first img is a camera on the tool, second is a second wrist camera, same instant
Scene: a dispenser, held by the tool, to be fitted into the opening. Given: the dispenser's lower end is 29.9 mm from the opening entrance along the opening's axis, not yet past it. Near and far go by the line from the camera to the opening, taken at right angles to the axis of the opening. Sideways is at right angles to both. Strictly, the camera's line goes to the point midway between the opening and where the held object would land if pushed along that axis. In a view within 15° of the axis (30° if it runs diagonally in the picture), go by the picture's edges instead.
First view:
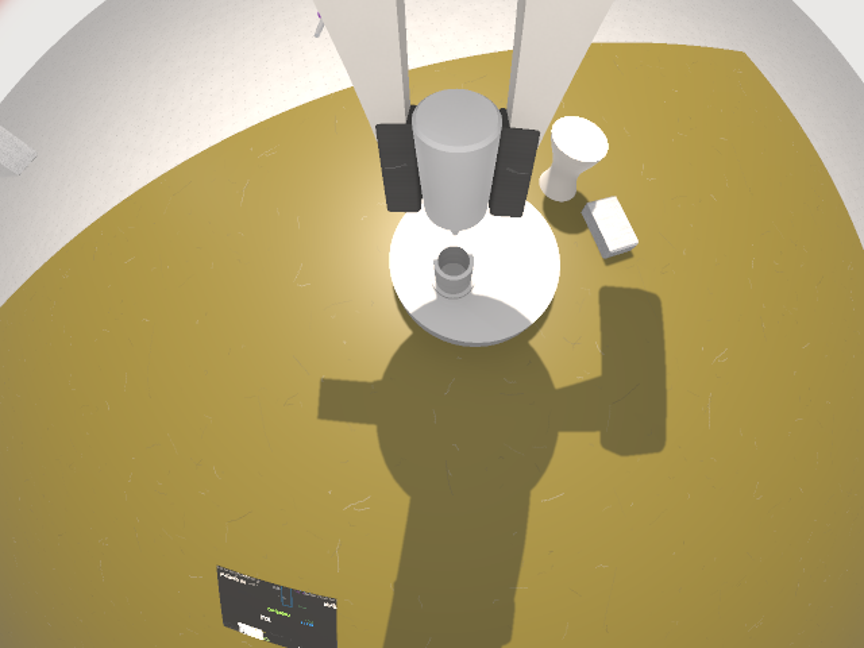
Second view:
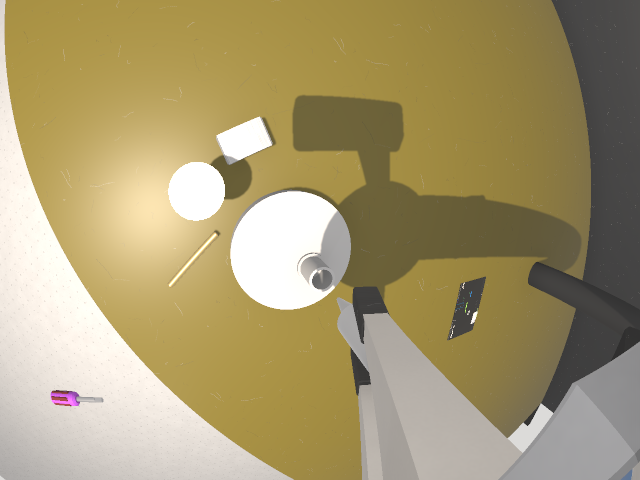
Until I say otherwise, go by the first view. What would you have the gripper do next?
It's lined up and straight, so push it straight in.
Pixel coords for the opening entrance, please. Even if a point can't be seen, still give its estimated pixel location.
(453, 260)
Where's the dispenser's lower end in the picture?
(455, 232)
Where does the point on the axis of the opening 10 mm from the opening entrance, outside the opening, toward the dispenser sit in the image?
(454, 252)
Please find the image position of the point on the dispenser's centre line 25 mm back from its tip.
(455, 200)
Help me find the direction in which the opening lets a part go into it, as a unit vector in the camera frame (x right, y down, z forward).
[0.04, 0.19, 0.98]
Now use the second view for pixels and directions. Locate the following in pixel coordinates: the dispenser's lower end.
(338, 299)
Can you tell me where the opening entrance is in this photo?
(322, 279)
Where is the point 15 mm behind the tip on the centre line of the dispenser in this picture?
(349, 311)
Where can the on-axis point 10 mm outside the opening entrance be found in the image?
(327, 285)
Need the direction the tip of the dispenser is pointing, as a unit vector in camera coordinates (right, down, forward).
[-0.31, -0.27, 0.91]
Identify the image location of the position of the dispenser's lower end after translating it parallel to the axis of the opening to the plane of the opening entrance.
(321, 279)
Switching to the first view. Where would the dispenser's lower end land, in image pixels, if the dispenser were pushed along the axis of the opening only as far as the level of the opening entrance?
(454, 260)
